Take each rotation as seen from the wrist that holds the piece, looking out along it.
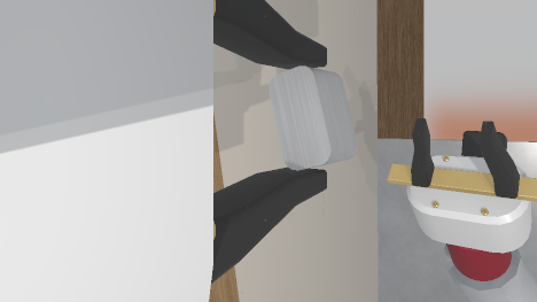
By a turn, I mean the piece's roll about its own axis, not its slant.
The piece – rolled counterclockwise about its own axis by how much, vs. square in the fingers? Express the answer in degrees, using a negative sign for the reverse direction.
15
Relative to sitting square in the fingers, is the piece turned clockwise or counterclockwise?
Counterclockwise
